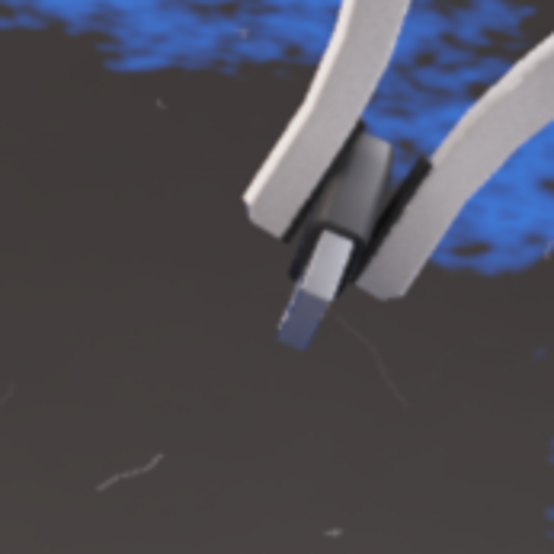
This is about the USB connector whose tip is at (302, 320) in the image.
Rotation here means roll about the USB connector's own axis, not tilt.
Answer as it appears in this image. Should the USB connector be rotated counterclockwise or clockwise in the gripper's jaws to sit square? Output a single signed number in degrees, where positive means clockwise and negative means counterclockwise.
+13.2
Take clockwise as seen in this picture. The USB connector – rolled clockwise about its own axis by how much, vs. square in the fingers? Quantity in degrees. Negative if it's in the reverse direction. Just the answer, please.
-13.2
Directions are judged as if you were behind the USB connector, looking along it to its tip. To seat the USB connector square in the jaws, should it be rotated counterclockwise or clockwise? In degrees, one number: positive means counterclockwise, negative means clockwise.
+13.2
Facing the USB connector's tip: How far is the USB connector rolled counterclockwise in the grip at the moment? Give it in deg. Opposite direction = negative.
+13.2
